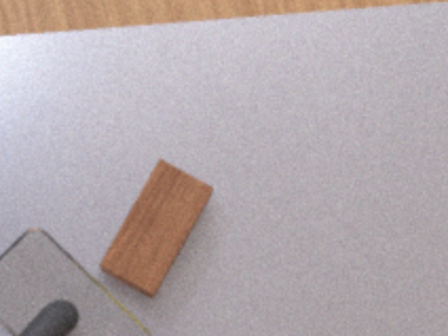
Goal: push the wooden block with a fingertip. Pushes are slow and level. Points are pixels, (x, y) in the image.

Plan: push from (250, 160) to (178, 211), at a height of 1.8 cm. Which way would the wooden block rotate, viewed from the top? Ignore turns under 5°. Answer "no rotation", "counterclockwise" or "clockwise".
no rotation
